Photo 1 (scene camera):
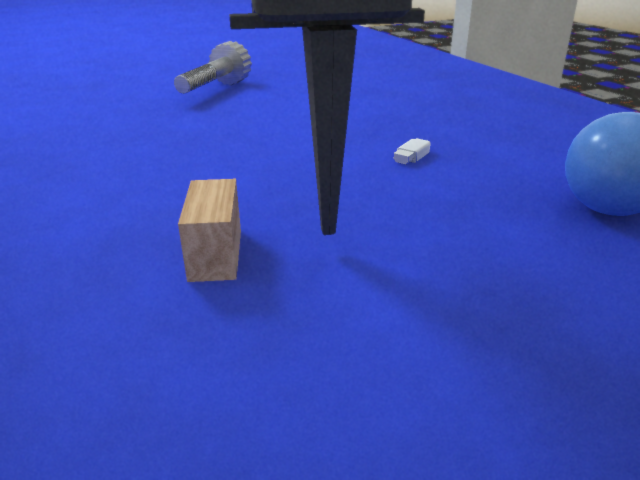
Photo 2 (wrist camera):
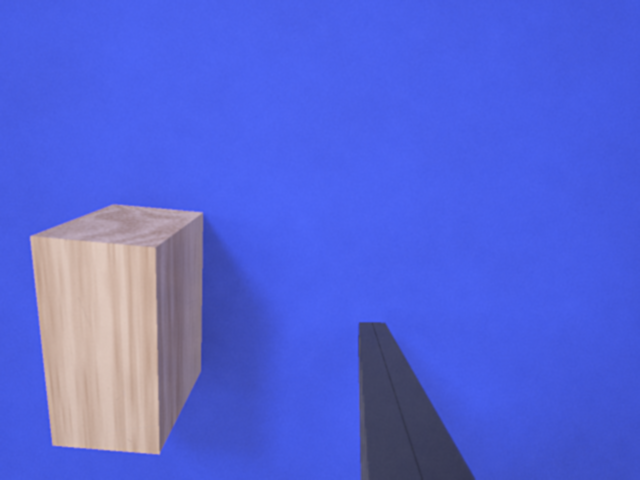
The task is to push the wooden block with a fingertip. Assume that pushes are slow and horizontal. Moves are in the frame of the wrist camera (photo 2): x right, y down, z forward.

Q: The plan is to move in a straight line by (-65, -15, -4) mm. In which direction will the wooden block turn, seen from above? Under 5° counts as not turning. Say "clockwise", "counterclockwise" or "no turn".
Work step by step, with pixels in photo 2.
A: The push goes from (370, 329) to (150, 279).
In photo 2, it goes mostly left.
The center of mass is at (134, 318). Projected to the push's height, it's at (144, 307).
The push's line passes above the center of mass.
Pushing left, above the center of mass, turns it counterclockwise.
Answer: counterclockwise

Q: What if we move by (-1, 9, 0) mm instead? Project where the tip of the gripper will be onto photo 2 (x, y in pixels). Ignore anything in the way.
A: (369, 360)

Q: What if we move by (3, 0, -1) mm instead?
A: (380, 330)
